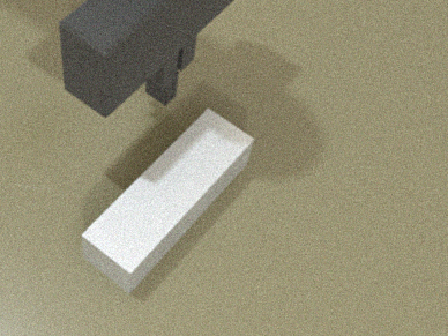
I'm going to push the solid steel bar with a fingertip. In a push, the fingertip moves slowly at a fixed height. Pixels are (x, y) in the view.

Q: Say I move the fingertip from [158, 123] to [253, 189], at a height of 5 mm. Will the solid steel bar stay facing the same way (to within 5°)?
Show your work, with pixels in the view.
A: In the view, it goes mostly right.
The center of mass is at [170, 197]. Projected to the push's height, it's at [169, 205].
The push's line passes above the center of mass.
Pushing right, above the center of mass, turns it clockwise.
Answer: No
